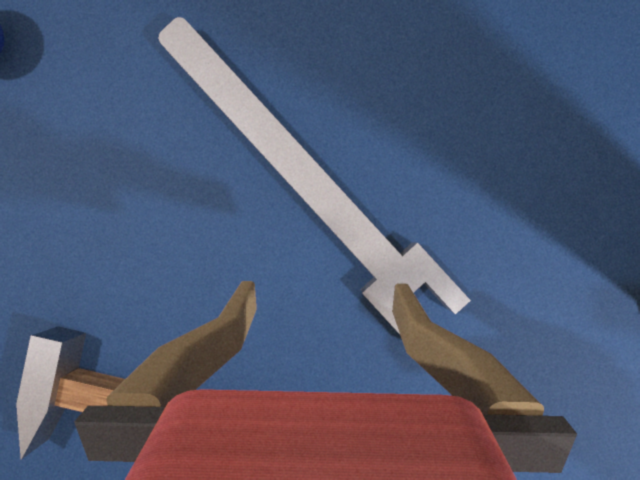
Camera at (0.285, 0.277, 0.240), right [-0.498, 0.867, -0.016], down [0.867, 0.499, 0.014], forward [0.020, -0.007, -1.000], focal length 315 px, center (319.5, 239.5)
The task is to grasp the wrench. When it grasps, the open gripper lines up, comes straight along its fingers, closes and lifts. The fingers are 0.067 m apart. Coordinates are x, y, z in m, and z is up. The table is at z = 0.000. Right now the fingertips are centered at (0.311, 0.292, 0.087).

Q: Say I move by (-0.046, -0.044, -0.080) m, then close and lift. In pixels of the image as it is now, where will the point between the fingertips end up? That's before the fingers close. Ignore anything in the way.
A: (303, 192)

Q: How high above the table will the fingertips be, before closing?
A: 0.008 m

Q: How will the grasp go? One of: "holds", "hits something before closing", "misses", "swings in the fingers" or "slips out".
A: hits something before closing

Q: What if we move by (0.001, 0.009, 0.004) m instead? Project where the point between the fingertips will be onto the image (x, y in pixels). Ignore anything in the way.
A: (339, 310)

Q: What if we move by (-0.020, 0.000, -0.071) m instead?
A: (338, 254)

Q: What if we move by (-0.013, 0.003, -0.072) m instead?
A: (337, 263)

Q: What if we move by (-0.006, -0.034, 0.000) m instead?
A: (270, 251)

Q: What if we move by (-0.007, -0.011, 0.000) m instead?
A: (312, 273)

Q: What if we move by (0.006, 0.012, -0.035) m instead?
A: (336, 305)

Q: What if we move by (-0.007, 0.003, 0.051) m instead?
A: (343, 313)

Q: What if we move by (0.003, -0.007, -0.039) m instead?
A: (312, 284)
